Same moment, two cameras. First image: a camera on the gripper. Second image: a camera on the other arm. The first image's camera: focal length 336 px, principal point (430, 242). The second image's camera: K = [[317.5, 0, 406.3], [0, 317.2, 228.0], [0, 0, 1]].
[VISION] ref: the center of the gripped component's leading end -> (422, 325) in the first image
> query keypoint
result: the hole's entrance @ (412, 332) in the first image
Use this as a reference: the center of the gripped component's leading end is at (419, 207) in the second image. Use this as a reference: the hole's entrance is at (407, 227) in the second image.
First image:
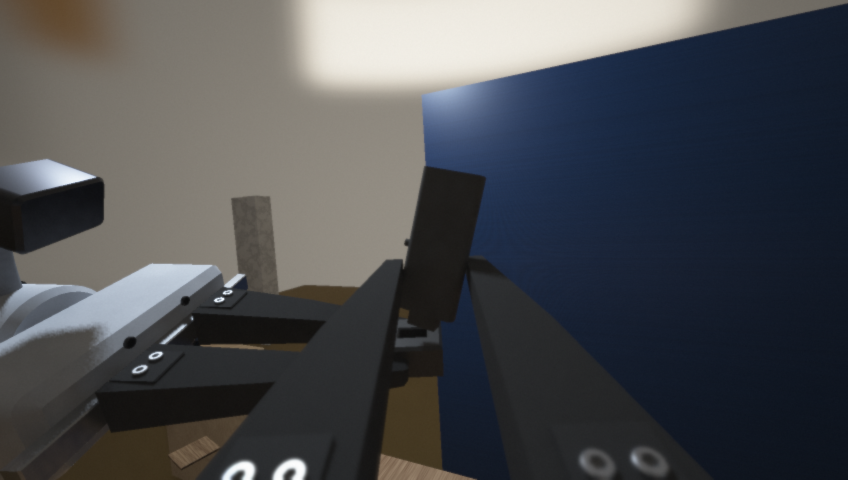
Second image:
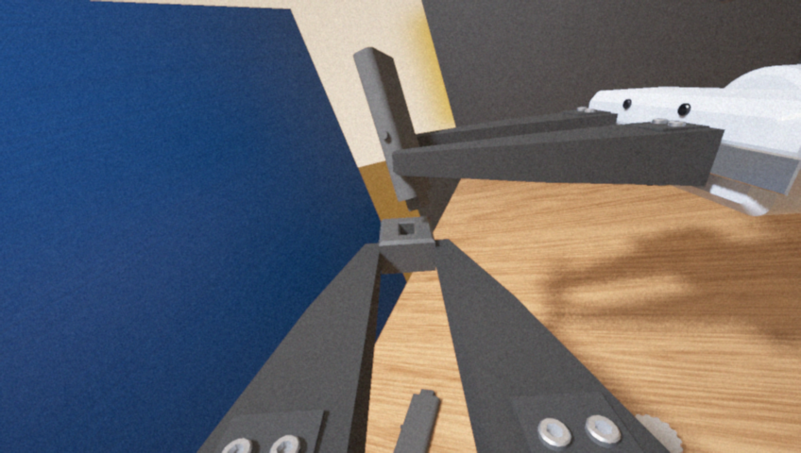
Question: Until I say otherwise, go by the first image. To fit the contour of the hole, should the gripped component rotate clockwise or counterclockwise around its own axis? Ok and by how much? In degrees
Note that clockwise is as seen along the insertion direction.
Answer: Counterclockwise, 20°

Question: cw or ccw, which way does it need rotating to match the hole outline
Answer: ccw

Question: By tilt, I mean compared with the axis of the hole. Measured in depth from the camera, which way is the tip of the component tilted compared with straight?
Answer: Toward the camera

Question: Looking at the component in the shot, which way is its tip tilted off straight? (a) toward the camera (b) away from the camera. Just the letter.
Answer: a

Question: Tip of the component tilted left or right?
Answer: Left

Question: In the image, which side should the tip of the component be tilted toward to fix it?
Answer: Right

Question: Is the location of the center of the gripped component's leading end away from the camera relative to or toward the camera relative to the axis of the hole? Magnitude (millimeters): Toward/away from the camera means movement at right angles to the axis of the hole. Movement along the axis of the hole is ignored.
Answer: Toward, 6.9 mm

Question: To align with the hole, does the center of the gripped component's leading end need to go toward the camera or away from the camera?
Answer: Away

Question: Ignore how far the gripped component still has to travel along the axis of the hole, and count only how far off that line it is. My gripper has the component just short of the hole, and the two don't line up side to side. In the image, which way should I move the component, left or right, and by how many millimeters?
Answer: Left, 4.8 mm

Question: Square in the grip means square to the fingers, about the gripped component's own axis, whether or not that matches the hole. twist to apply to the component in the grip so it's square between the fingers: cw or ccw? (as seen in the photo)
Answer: ccw

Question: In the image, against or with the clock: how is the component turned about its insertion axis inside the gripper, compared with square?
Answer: with the clock
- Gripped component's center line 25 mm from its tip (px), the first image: (434, 271)
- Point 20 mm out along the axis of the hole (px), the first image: (410, 295)
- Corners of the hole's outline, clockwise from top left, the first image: (399, 328), (426, 327), (426, 336), (398, 337)
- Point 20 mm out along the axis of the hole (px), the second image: (404, 187)
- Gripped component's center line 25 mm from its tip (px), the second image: (404, 155)
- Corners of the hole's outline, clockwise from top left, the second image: (399, 222), (413, 221), (415, 233), (399, 234)
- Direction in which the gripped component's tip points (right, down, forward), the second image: [0.29, 0.94, 0.18]
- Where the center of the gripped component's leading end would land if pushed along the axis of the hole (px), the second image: (420, 222)
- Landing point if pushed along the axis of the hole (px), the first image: (423, 340)
